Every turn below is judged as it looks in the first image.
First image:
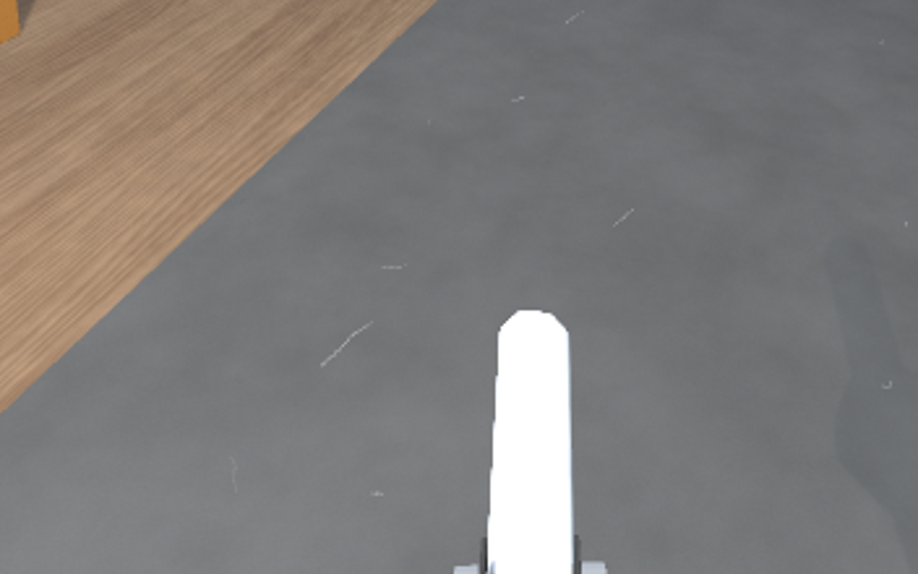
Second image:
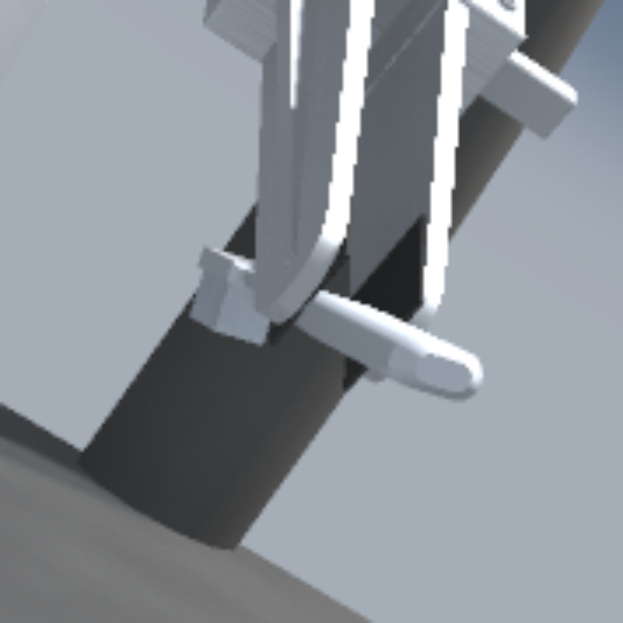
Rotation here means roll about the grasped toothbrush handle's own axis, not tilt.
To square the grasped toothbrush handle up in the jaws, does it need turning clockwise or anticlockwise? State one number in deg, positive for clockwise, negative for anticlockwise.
-14
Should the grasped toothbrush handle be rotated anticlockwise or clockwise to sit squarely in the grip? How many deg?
14° anticlockwise
